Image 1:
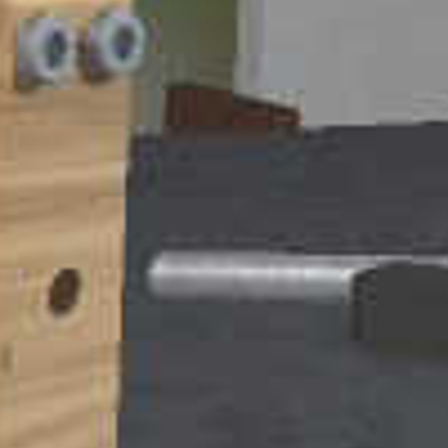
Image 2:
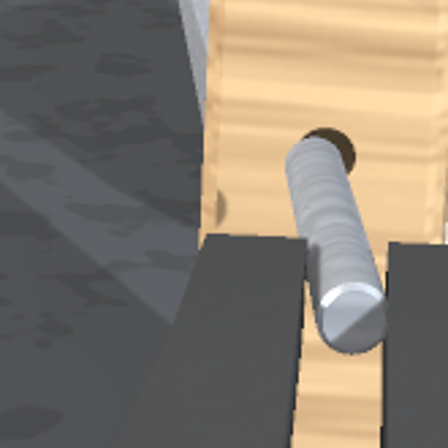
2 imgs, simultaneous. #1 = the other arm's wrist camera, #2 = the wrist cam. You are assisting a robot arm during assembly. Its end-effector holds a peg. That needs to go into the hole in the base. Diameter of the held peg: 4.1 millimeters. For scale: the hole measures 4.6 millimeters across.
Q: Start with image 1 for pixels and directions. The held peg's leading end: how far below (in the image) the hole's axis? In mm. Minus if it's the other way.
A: -3.2

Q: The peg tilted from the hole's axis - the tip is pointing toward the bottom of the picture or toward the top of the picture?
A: Down

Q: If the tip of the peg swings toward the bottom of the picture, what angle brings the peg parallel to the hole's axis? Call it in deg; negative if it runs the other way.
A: -7.5

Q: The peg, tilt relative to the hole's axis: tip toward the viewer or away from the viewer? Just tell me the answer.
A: Toward

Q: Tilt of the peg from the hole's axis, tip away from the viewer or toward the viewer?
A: Toward

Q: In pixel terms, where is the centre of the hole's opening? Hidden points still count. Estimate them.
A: (66, 294)

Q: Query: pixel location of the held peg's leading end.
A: (159, 274)

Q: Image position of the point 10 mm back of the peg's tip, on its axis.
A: (257, 276)

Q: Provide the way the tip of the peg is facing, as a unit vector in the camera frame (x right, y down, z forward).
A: [-0.94, 0.04, 0.34]

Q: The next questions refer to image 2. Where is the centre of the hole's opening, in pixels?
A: (325, 157)

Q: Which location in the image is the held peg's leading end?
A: (313, 164)

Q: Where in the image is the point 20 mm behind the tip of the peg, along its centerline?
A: (335, 248)

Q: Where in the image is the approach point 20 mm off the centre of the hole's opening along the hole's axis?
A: (295, 257)

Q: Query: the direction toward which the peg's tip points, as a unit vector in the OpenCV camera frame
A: [-0.16, -0.12, 0.98]

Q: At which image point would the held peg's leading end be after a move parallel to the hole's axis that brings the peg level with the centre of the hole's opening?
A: (328, 116)

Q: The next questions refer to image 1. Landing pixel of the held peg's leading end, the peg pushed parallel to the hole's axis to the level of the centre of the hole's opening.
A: (67, 258)

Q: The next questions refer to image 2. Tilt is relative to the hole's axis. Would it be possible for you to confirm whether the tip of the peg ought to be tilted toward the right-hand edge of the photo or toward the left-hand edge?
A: It ought to be tilted toward the right-hand edge.

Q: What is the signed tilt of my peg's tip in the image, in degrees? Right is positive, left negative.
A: -8.1°
